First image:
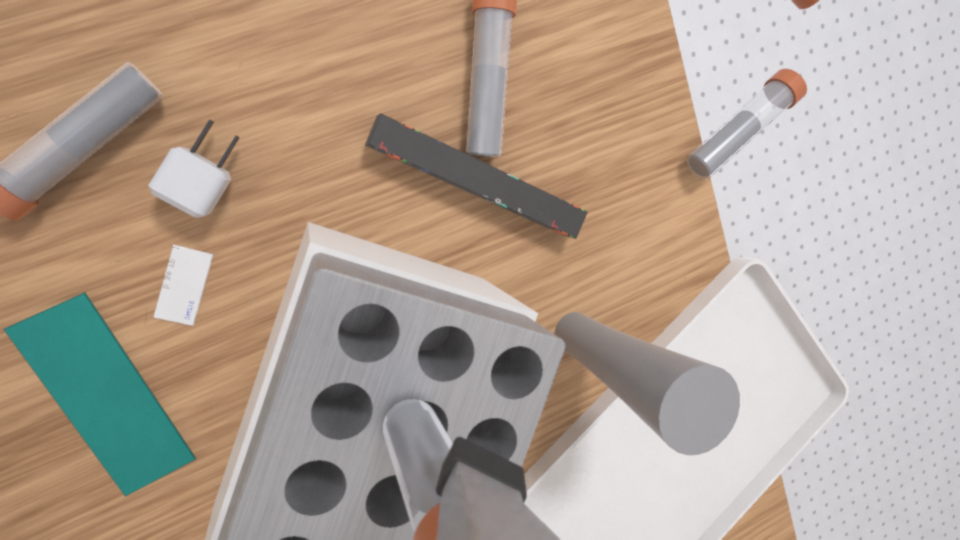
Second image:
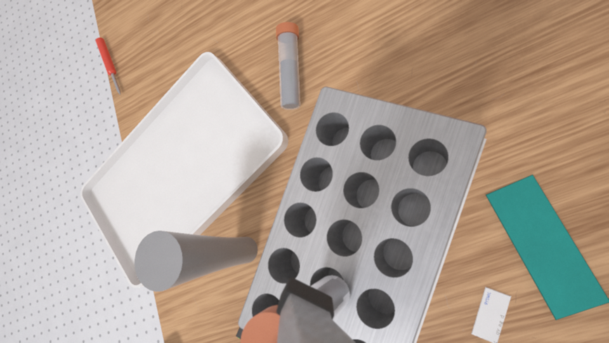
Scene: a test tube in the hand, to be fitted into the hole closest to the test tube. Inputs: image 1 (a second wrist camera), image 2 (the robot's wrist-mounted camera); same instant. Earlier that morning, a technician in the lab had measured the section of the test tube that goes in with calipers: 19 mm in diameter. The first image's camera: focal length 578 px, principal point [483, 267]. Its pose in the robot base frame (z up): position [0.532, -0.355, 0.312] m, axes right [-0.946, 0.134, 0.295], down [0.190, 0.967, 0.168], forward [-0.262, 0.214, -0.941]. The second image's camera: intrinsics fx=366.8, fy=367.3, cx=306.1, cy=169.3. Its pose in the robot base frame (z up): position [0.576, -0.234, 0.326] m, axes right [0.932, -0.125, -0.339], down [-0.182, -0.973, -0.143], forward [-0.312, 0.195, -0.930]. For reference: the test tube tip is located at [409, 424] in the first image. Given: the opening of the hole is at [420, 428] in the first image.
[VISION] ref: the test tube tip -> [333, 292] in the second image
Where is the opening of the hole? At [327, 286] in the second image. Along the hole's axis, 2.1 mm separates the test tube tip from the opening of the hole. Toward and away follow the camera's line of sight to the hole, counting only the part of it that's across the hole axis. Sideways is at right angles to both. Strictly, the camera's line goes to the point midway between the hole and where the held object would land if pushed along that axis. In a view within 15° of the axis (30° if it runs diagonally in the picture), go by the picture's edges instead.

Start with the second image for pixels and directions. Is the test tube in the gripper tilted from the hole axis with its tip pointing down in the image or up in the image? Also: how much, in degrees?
3° up
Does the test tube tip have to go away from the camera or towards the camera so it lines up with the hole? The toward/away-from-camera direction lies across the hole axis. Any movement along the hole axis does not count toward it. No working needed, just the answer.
away
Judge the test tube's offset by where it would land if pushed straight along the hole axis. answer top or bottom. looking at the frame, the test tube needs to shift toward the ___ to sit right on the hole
top
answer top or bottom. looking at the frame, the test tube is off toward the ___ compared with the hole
bottom
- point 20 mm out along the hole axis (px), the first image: [432, 454]
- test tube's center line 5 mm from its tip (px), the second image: [330, 294]
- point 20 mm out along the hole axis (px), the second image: [315, 292]
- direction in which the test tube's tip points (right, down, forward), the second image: [0.33, 0.09, 0.94]
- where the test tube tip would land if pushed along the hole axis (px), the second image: [334, 292]
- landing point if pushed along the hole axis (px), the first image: [408, 421]
